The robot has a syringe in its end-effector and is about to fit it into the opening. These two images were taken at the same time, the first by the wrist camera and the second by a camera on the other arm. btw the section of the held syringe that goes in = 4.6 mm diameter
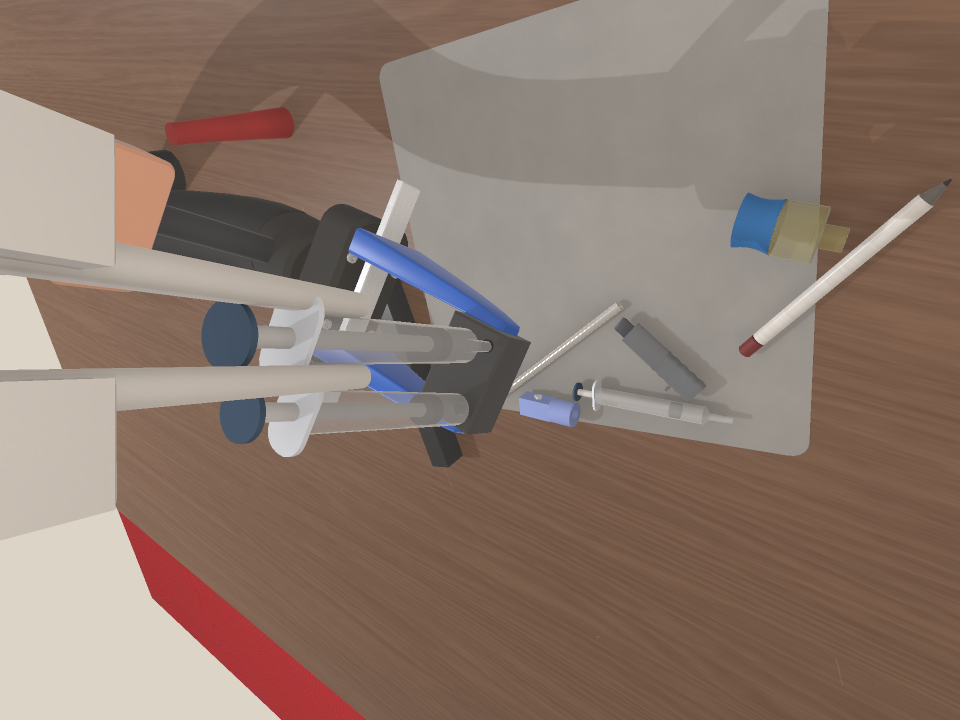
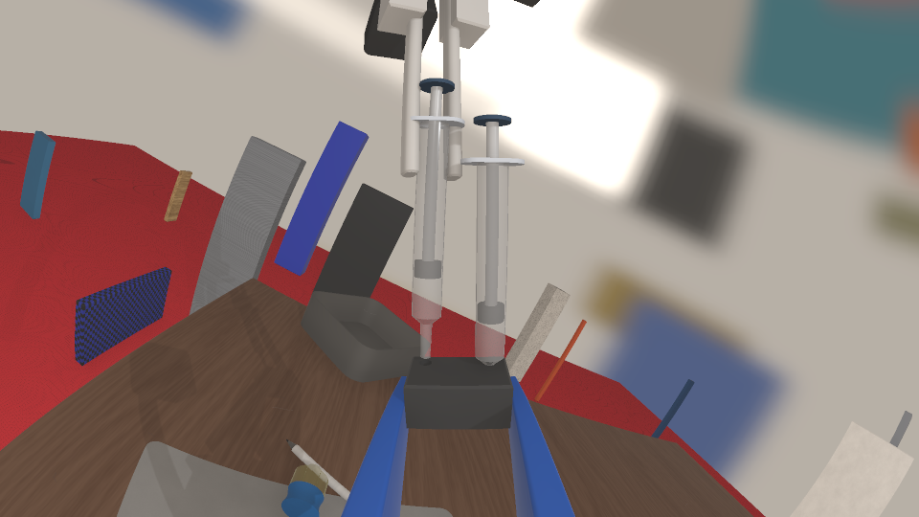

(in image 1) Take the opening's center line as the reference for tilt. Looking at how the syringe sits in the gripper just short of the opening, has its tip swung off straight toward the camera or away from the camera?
Its tip has swung 2.9° away from the camera.
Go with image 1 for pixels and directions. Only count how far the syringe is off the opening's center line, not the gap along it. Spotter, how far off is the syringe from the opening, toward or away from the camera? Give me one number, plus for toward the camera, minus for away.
+1.0 mm
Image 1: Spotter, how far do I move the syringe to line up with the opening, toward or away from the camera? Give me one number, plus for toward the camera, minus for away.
-1.0 mm
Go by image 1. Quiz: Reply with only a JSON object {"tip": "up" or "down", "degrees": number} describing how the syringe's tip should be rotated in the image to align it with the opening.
{"tip": "down", "degrees": 3.4}
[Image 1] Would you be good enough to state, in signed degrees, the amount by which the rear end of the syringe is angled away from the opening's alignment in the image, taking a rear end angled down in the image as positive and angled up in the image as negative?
+3.4°
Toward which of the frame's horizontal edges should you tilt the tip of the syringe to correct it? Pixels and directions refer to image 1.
Toward the bottom edge
